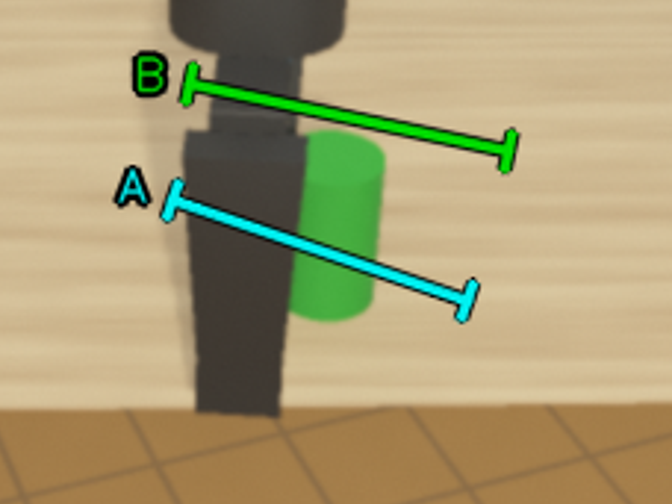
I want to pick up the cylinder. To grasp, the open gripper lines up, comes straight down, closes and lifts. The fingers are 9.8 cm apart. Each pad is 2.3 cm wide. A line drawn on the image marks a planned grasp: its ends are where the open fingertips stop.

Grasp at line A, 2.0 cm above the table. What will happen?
It's held firmly, and lifts cleanly.
